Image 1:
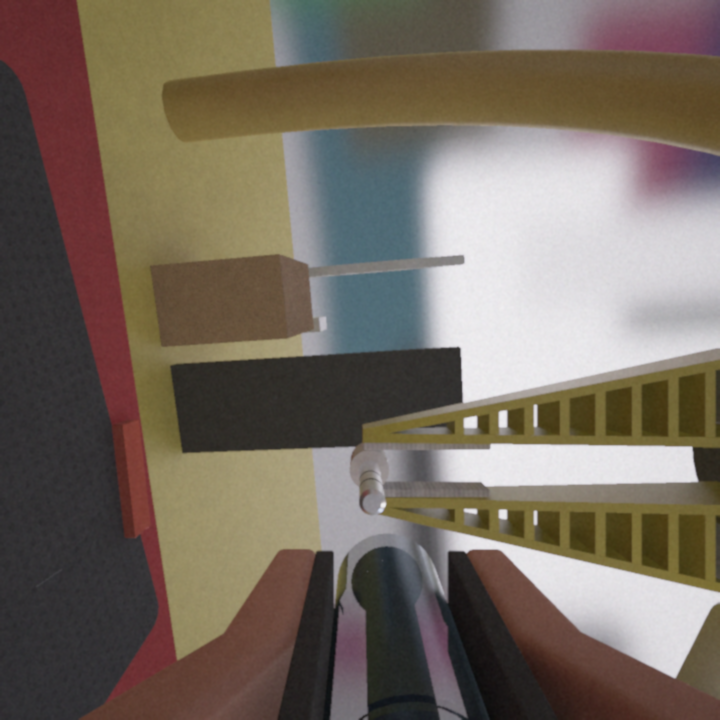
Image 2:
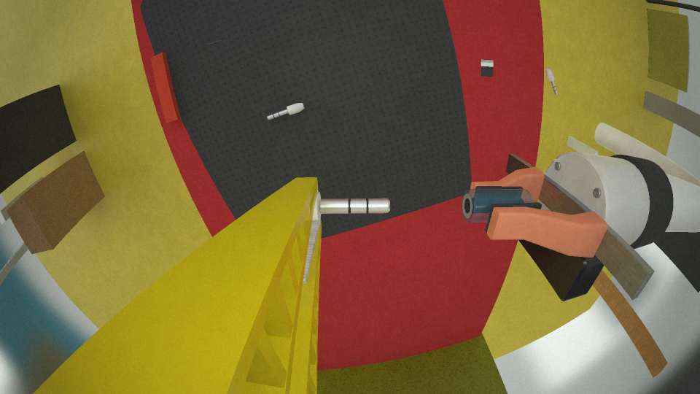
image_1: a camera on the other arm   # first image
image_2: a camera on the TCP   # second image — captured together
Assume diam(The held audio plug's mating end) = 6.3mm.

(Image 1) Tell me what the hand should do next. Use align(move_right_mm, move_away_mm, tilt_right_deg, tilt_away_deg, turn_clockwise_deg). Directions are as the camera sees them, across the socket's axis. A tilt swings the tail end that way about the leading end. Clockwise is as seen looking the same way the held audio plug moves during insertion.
align(1.2, 0.0, 0, 0, 0)
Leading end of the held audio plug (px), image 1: (372, 503)
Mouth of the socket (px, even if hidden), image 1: (386, 582)
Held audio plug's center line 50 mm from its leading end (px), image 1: (368, 455)
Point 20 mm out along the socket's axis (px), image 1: (380, 529)
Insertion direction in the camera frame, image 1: [0.00, 0.00, -1.00]
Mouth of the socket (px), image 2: (467, 205)
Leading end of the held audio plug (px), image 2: (389, 205)
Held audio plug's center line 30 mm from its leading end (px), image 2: (319, 206)
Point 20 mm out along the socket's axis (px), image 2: (425, 206)
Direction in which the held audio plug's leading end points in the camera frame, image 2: [1.00, -0.01, -0.04]
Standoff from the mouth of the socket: 35.3 mm
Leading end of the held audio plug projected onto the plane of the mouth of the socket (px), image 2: (466, 204)
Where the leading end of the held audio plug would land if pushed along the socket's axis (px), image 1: (379, 582)
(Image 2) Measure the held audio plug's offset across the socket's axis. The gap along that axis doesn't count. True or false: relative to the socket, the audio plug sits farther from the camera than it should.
True
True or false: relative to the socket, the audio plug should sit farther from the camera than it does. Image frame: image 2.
False
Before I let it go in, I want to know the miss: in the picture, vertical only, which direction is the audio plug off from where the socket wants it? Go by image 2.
Up
